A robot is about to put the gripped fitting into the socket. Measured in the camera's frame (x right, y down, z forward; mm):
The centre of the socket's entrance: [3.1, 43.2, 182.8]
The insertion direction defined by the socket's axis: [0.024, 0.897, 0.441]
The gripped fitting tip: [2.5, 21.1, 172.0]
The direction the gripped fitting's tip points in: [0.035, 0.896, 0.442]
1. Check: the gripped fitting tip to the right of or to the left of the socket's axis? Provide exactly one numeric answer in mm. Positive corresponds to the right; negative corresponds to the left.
0
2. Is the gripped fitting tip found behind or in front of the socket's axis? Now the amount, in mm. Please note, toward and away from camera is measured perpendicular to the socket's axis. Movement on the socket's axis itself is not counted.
0 mm
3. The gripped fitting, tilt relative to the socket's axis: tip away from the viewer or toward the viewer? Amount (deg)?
0°
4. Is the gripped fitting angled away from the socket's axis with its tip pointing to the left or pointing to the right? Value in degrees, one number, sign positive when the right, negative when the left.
1
